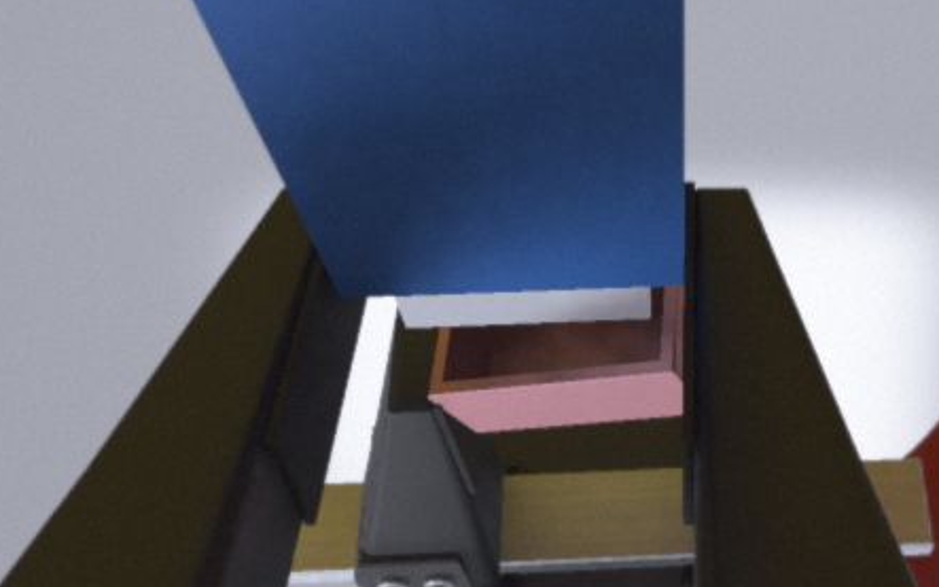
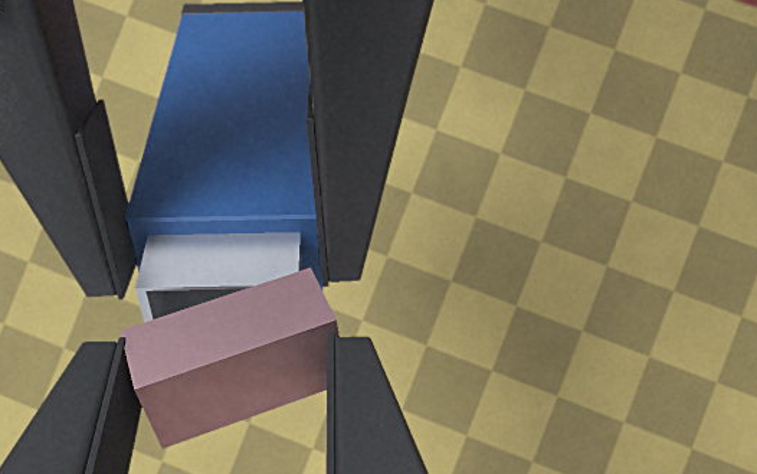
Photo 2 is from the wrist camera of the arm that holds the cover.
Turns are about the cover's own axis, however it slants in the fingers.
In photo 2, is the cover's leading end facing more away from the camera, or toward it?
away
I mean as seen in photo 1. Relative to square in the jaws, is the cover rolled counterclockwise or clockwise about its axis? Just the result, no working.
clockwise
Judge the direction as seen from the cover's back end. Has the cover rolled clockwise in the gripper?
no
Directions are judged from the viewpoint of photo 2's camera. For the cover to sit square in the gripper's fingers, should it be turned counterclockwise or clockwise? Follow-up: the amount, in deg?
5 degrees clockwise
